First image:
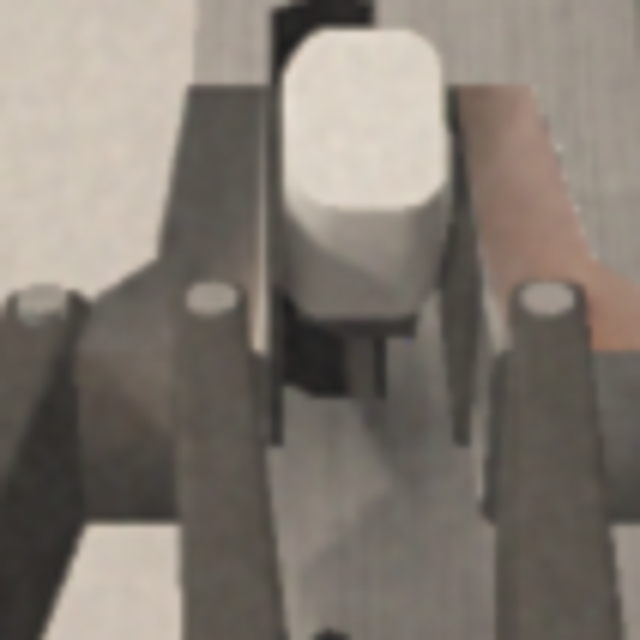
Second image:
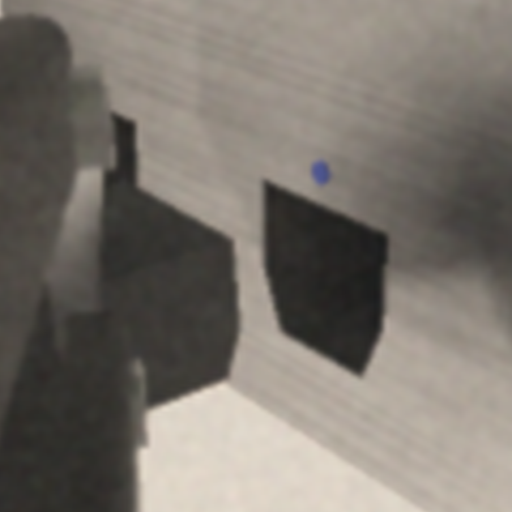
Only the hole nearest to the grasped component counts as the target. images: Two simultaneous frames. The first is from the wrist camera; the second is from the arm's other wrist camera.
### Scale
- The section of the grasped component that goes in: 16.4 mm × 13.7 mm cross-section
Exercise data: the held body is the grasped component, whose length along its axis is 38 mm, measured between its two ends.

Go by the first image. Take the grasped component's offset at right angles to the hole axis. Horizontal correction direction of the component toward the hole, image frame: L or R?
L

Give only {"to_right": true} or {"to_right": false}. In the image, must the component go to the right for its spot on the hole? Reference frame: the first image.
{"to_right": false}

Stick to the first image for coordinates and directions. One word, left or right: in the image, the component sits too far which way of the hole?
right

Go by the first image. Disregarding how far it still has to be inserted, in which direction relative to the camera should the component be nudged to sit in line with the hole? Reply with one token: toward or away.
toward

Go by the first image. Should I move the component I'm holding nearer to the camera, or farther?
I should move it nearer.

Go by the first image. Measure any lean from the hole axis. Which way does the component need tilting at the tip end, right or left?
Left

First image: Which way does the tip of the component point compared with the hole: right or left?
Right

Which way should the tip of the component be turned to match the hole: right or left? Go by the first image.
Left
